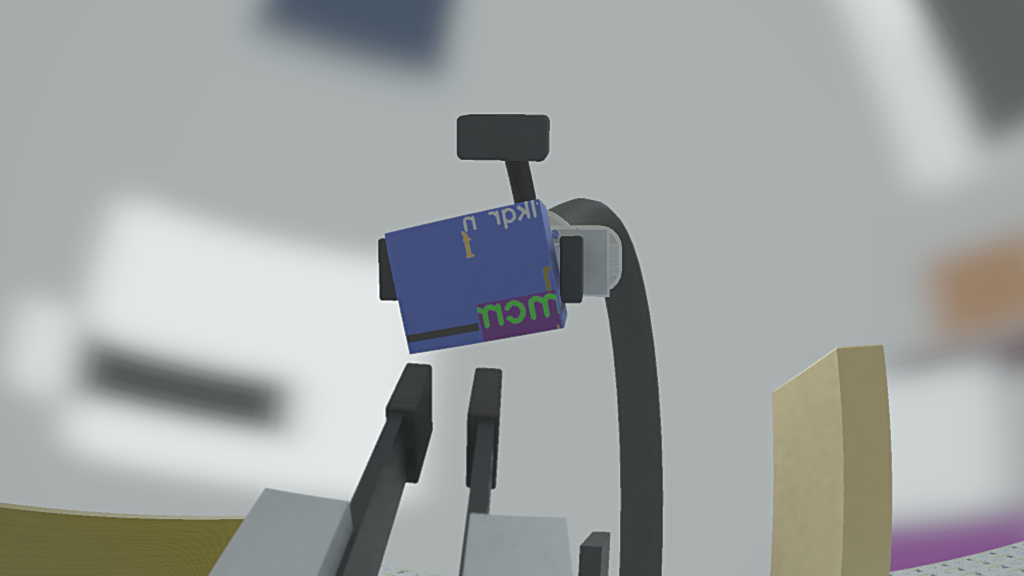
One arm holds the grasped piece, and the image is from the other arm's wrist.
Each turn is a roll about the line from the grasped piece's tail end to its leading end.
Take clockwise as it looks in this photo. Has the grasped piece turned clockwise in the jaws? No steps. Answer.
No
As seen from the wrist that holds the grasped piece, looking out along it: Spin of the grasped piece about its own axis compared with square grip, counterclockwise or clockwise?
Clockwise
